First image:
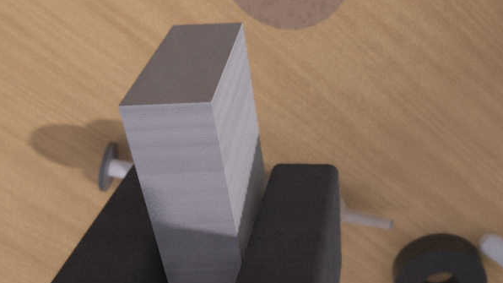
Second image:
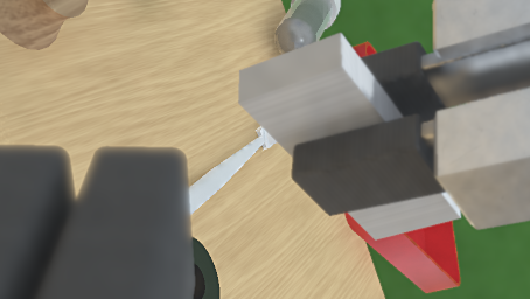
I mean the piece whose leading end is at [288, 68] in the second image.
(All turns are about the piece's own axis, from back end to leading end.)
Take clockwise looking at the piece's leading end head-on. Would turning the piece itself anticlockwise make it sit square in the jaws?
no
